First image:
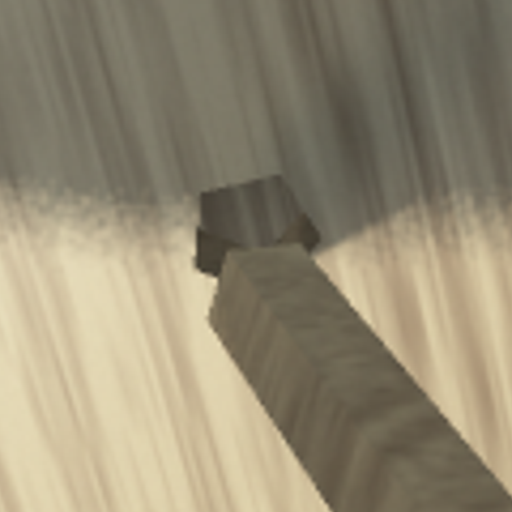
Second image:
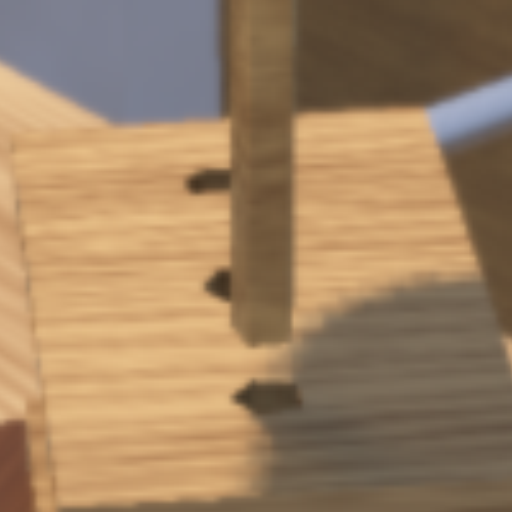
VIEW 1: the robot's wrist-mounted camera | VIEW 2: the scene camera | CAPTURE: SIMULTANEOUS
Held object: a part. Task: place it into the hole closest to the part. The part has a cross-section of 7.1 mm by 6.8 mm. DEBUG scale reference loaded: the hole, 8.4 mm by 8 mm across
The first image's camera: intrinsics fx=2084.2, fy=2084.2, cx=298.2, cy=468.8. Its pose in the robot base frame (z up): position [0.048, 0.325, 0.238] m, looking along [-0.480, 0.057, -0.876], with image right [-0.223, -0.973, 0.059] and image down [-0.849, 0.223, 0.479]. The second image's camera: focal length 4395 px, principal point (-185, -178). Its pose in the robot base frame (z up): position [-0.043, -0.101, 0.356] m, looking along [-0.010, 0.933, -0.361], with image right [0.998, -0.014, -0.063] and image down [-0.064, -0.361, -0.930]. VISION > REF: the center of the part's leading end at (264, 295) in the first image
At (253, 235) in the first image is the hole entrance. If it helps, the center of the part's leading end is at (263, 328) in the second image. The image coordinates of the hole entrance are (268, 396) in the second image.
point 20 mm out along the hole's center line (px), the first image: (268, 375)
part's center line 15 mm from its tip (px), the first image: (336, 392)
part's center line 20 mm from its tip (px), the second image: (264, 186)
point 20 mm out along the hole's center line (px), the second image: (263, 236)
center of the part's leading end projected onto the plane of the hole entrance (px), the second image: (265, 398)
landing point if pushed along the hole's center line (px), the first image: (258, 238)
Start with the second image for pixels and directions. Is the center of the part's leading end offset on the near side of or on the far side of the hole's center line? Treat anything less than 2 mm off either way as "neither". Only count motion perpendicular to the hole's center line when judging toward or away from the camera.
neither
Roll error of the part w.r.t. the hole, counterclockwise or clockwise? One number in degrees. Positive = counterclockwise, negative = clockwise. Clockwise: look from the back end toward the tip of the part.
-13
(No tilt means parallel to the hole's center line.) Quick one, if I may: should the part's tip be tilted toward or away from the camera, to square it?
Toward
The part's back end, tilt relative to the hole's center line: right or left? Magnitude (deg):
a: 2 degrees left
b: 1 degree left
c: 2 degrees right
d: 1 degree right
c
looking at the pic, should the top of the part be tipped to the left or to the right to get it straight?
left
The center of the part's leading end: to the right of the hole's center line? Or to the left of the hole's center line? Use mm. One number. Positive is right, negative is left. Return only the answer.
-0.3
